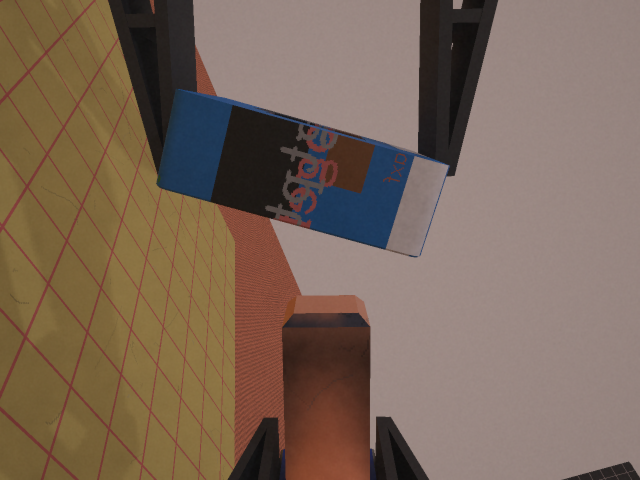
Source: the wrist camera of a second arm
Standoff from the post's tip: 20.0 mm

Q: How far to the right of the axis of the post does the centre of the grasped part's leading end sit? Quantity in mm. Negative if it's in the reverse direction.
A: -5.1

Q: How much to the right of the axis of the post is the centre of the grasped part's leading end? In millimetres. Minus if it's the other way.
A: -5.1
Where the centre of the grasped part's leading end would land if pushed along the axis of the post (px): (298, 313)
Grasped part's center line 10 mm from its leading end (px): (311, 146)

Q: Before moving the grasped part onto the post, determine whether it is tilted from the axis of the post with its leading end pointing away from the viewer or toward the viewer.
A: Away

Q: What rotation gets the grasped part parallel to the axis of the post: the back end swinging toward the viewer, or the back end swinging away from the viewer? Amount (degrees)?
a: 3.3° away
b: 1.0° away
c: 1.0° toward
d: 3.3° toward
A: a
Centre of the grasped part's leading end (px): (296, 202)
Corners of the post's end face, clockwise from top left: (296, 295), (354, 295), (358, 312), (293, 313)
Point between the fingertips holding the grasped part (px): (307, 175)

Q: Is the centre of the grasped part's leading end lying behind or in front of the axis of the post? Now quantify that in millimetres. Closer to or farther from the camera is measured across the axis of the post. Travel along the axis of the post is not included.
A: In front, 5.5 mm

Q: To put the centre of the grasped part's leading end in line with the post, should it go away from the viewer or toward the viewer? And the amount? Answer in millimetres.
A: Away, 5.5 mm

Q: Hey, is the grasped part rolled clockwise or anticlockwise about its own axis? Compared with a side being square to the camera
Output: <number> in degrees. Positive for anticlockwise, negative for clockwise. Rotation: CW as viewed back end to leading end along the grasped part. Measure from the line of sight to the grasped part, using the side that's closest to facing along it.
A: -0.8
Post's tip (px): (325, 303)

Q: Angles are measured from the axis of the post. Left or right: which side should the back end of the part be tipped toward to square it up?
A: Left

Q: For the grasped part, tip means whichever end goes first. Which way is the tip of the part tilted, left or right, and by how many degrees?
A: Left, 16.1 degrees
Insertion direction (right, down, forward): [0.01, 0.98, 0.17]
